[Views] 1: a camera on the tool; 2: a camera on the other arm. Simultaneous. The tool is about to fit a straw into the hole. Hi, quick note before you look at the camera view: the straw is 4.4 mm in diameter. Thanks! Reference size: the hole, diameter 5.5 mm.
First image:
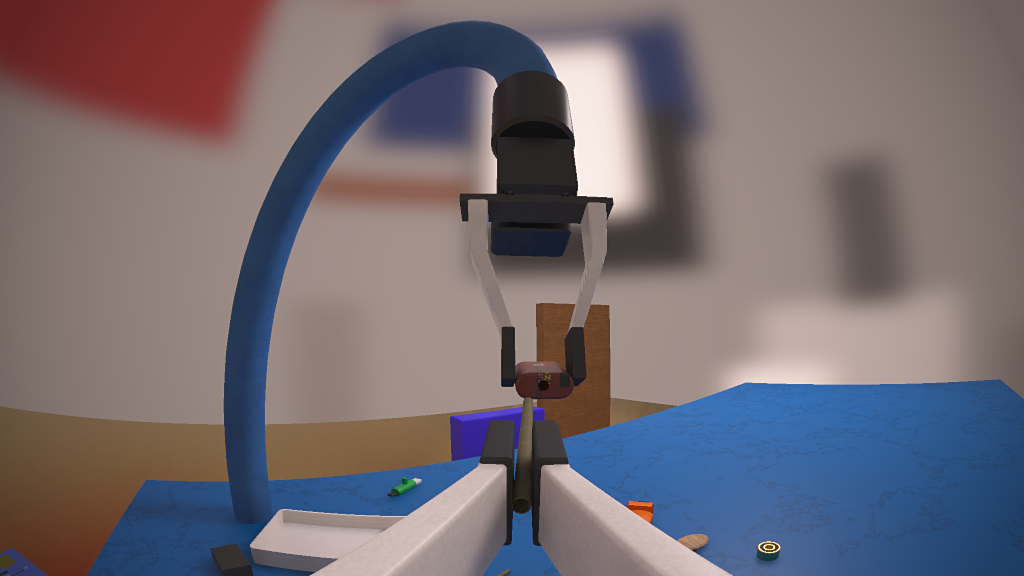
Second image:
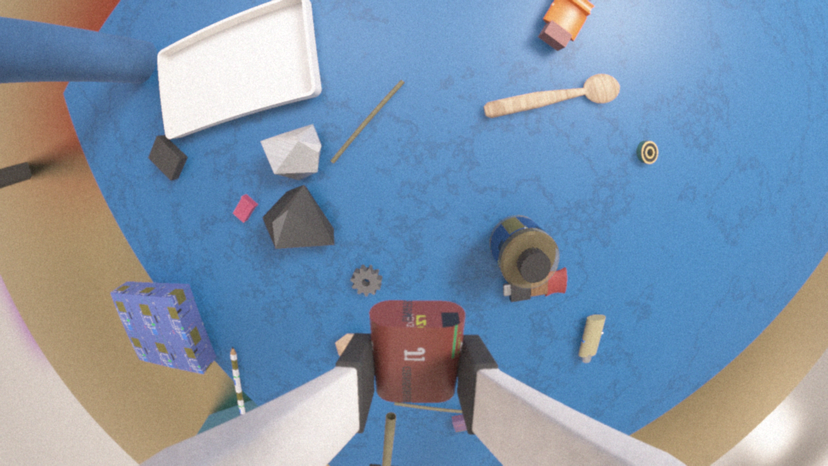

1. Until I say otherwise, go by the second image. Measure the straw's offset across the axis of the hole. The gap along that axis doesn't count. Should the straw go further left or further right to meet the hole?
right
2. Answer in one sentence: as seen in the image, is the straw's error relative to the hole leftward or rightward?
Its error is leftward.
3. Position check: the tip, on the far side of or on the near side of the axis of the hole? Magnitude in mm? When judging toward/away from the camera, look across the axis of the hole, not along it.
Far side, 3.3 mm
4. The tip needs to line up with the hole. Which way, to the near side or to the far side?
Near side
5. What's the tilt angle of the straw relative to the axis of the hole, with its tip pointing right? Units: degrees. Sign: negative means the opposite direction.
5.1
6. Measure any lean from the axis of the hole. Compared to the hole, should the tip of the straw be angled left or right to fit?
Left.
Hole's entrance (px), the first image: (543, 385)
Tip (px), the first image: (528, 402)
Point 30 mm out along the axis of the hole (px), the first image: (551, 400)
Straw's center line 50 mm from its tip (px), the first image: (525, 440)
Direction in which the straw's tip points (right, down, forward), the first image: [0.05, 0.03, 1.00]
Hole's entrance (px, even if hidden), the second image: (413, 391)
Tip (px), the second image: (391, 416)
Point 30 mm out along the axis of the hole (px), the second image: (412, 433)
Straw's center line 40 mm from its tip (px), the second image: (386, 458)
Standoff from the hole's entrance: 20.8 mm
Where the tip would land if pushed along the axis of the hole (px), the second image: (389, 385)
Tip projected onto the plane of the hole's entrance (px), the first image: (525, 391)
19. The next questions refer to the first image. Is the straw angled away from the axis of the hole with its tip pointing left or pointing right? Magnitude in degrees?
Right, 5.1°
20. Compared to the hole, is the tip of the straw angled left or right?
Right.
